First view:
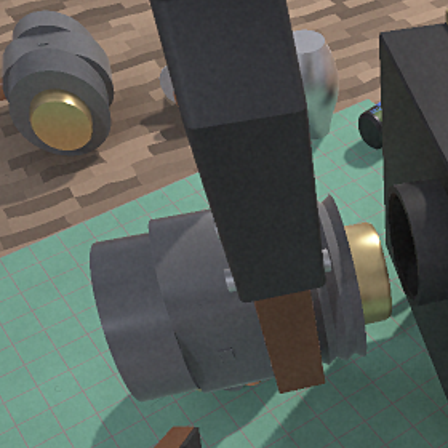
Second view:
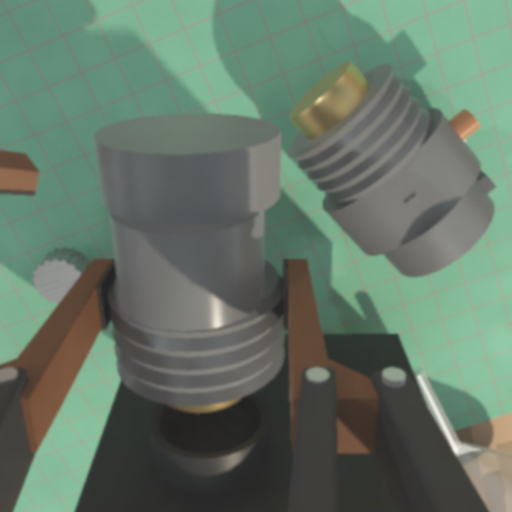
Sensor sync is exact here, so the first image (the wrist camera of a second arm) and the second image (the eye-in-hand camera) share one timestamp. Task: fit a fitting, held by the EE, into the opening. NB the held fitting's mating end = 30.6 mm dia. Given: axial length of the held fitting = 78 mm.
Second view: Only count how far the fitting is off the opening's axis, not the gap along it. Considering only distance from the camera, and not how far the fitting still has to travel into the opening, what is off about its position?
It is too far from the camera
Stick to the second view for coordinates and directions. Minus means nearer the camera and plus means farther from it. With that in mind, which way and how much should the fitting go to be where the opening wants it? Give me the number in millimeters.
-5.8 mm
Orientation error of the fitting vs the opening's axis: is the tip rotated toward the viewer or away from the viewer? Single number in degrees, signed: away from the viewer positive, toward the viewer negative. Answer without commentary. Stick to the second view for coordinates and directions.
0
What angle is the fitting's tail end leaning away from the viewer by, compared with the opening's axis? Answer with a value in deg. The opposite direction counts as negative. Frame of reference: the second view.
0
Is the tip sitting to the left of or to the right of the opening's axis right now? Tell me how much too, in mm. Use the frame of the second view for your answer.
1.6 mm left
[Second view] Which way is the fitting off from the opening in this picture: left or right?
left
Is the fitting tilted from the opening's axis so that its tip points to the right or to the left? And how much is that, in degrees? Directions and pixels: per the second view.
0°
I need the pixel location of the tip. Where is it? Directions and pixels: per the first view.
(379, 271)
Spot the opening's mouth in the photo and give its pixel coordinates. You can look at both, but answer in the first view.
(402, 247)
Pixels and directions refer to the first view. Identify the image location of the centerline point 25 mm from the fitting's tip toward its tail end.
(300, 287)
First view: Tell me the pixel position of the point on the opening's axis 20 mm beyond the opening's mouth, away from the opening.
(339, 260)
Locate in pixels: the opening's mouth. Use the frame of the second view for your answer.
(210, 415)
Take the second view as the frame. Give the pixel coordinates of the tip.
(203, 382)
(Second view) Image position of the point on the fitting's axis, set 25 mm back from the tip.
(199, 311)
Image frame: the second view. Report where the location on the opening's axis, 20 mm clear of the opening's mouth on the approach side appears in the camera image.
(207, 360)
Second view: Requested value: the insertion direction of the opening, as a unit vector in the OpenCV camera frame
[0.00, 0.92, 0.40]
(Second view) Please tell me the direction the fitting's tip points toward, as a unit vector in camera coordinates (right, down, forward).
[0.00, 0.92, 0.40]
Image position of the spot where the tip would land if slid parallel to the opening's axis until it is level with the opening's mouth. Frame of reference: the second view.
(204, 403)
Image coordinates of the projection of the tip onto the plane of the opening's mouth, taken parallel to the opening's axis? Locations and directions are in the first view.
(404, 265)
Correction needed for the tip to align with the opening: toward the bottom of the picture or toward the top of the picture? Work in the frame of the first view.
Up
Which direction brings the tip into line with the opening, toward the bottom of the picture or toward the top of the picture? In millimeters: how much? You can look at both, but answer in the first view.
5.6 mm up
